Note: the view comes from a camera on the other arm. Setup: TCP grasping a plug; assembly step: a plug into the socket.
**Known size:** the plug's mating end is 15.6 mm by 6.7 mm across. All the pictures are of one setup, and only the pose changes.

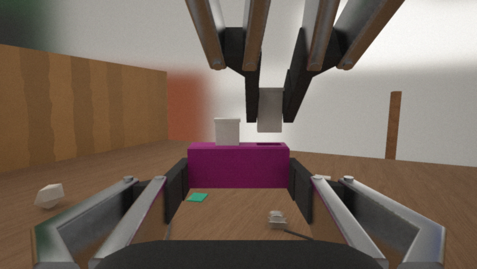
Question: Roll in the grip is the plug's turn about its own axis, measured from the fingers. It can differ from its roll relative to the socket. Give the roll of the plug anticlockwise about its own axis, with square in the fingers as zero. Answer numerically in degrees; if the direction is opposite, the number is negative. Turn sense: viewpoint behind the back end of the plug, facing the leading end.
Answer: 0

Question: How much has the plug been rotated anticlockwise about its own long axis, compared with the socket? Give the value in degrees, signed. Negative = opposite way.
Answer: 0

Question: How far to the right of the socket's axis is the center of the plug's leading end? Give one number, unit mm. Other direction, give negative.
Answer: 0.0
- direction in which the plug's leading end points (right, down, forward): [0.00, 0.98, 0.19]

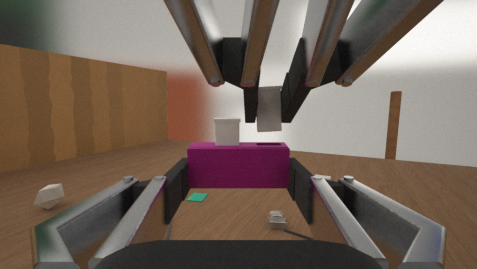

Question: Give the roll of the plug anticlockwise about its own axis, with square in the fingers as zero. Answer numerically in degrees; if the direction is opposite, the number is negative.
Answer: 0

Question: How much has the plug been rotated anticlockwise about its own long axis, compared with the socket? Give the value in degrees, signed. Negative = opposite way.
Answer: 0

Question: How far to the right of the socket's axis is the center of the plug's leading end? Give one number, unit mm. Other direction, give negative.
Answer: 0.0
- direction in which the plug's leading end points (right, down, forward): [0.06, 0.98, 0.19]

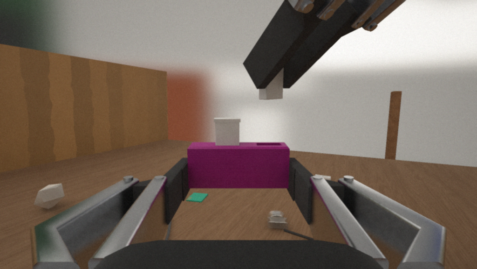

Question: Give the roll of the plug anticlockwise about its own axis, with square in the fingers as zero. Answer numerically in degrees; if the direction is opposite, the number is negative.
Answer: 2

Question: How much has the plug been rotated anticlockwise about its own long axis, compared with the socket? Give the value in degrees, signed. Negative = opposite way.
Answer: 42

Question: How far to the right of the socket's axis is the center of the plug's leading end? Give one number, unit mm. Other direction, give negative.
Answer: 0.7
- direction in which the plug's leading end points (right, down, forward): [0.00, 0.98, 0.19]

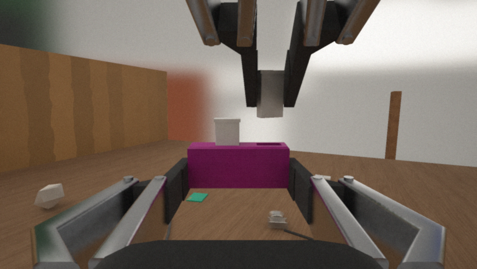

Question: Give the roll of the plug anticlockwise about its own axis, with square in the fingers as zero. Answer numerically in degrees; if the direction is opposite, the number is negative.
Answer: 24

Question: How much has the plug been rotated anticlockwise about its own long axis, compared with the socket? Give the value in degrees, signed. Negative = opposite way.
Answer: 21

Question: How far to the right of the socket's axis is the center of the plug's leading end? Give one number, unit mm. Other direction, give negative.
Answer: 0.2
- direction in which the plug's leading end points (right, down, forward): [0.00, 0.98, 0.19]

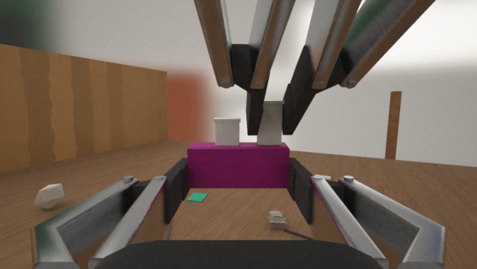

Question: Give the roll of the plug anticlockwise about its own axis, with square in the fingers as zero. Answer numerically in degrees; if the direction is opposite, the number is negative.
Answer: -4

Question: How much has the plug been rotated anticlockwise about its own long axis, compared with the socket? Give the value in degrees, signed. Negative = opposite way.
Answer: 0

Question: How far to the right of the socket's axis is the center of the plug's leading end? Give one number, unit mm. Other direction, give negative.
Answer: 0.0
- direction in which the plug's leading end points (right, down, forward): [0.00, 0.98, 0.19]

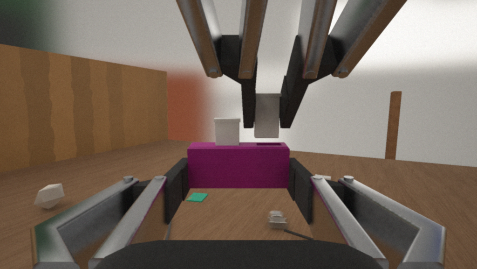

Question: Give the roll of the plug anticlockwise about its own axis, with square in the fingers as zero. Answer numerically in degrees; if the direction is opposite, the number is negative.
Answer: 0

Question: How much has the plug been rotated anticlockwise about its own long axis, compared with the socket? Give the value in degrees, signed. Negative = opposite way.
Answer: 0

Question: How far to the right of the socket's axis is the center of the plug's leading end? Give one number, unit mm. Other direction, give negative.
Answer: -1.8
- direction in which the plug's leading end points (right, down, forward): [0.00, 0.98, 0.19]

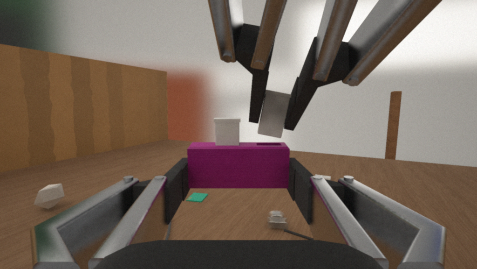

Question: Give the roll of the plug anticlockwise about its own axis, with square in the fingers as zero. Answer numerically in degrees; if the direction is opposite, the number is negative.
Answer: 2

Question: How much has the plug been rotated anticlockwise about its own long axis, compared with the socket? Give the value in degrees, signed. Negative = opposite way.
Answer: -3

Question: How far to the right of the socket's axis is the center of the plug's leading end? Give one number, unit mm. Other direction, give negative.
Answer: 0.0
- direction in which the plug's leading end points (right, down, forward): [-0.19, 0.97, 0.17]

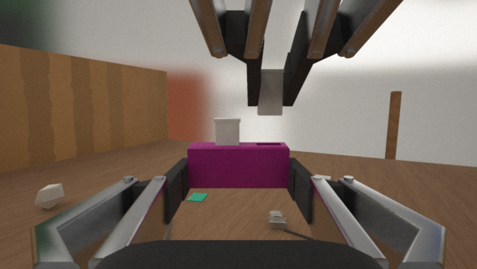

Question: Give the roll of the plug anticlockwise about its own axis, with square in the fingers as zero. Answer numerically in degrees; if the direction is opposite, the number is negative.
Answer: 0

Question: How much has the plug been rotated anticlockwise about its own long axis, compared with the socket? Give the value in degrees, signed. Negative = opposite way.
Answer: 0

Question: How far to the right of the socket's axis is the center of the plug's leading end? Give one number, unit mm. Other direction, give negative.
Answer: 0.0
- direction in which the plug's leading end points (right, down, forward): [0.00, 0.98, 0.19]
